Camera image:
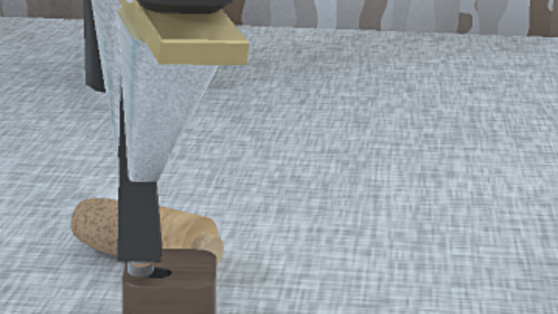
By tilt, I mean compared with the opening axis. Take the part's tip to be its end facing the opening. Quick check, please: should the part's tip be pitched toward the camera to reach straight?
Yes
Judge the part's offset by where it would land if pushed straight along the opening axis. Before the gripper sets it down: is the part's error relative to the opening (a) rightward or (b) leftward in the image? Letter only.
b
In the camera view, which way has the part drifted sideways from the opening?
To the left
